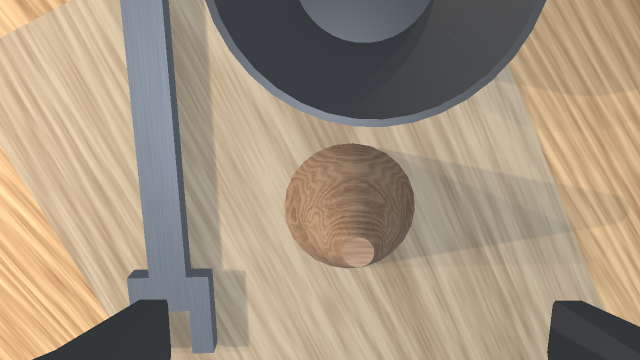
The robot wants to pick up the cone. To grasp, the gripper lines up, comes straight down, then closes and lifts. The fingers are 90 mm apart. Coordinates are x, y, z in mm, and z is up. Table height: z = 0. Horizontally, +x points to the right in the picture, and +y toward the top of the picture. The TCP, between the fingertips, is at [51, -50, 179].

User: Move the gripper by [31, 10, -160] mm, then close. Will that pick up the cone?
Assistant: No.
